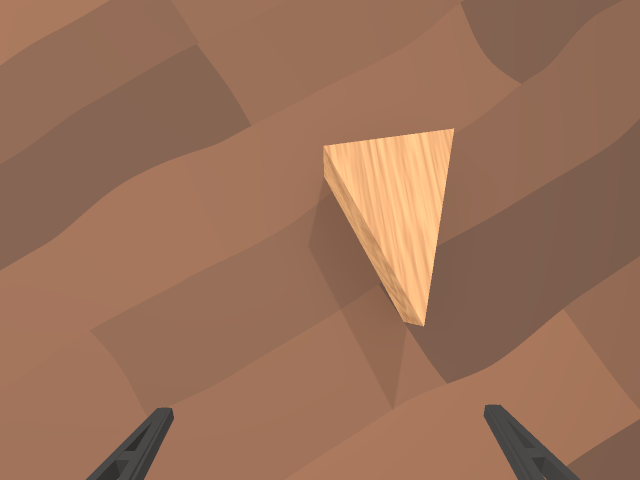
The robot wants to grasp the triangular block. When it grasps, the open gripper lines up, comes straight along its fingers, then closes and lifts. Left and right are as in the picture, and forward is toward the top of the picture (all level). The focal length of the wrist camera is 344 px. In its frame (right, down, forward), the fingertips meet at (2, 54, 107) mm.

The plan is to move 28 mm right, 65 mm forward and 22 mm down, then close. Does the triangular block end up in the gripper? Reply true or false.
true
